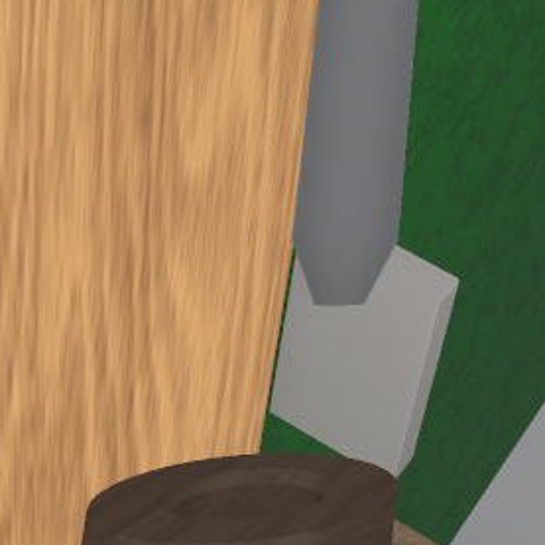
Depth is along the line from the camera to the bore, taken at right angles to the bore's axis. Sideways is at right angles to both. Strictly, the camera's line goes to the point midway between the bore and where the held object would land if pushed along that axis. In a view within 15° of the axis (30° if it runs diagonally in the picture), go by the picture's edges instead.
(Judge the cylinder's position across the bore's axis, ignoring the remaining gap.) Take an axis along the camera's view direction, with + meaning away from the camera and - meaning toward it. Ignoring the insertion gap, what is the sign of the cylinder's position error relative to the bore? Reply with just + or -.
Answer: +
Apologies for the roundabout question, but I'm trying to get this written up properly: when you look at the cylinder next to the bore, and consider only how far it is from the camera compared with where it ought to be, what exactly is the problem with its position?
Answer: It's too far from the camera
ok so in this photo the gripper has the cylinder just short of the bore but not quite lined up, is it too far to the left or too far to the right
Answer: too far to the right
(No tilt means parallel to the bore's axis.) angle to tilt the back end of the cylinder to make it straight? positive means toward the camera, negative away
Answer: +3°
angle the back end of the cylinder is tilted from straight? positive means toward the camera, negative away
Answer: -3°
